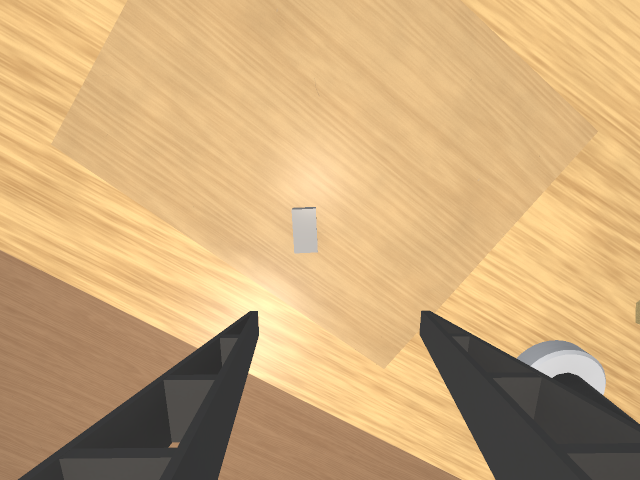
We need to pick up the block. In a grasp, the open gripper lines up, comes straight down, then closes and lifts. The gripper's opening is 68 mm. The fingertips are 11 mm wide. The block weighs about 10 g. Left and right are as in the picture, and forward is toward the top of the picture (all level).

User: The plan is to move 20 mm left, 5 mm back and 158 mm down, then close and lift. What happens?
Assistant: It's held firmly, and lifts cleanly.
